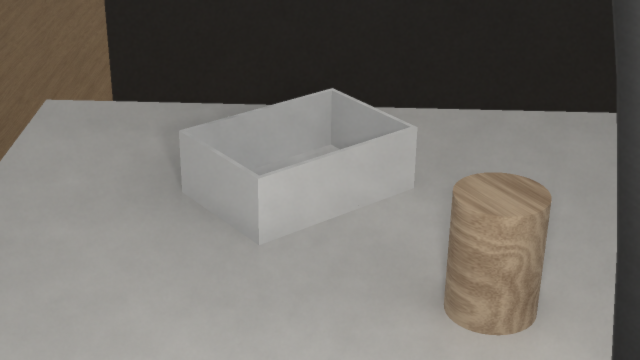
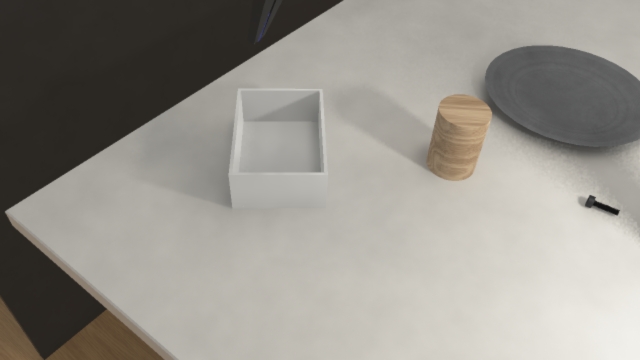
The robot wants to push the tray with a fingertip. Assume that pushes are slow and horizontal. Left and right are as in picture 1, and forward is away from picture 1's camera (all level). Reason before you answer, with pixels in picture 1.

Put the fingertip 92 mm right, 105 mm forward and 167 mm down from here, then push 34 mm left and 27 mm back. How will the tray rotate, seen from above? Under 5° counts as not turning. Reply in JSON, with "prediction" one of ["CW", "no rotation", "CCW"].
Center of mass: (298, 168)
Path: (358, 107) to (321, 118)
Looking along the push, its line passes 46 mm right of the center of mass.
Pushing on the right turns it counterclockwise.
Answer: {"prediction": "CCW"}
